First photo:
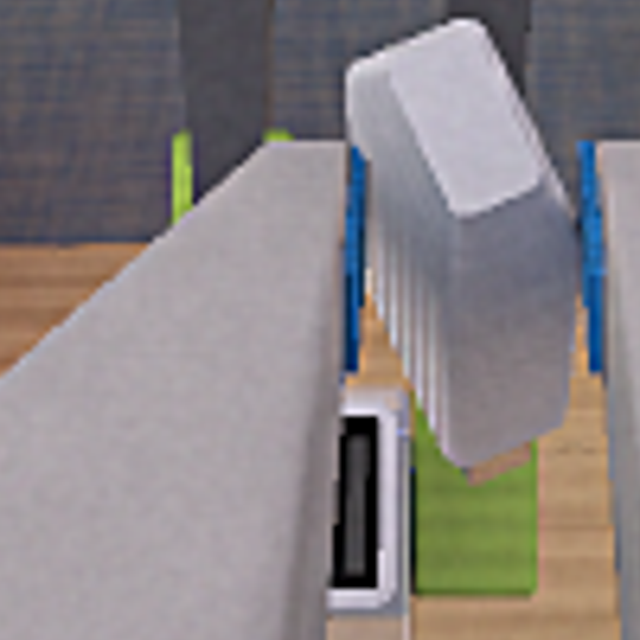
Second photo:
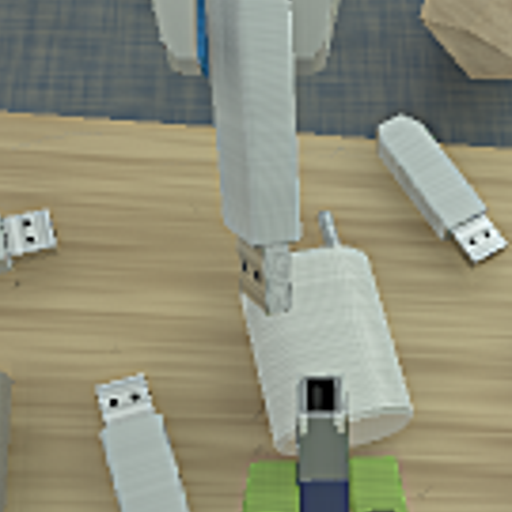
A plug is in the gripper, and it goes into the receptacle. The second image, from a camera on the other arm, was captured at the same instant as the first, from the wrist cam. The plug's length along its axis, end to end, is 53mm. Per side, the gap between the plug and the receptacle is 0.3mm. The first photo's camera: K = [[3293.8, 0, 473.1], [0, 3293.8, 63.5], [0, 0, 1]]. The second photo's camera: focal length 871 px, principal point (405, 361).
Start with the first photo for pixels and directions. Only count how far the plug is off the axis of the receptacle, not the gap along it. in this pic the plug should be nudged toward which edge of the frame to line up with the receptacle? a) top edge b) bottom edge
b
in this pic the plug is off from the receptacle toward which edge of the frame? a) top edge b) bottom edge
a
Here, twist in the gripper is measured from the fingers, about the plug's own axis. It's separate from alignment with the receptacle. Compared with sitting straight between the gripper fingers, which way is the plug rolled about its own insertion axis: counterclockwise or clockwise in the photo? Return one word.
counterclockwise
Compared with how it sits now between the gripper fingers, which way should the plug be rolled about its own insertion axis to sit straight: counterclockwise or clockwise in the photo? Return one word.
clockwise
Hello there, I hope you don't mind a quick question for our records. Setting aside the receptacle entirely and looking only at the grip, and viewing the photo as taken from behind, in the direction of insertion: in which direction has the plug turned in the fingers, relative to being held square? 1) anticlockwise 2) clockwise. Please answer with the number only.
1
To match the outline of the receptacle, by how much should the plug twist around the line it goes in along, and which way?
Clockwise, 24°.
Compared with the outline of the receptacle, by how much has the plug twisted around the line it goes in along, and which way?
Anticlockwise, 24°.
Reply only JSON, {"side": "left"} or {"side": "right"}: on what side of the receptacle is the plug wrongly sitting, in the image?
{"side": "right"}
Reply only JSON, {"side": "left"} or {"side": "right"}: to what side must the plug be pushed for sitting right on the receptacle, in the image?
{"side": "left"}
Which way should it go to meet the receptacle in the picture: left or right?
Left
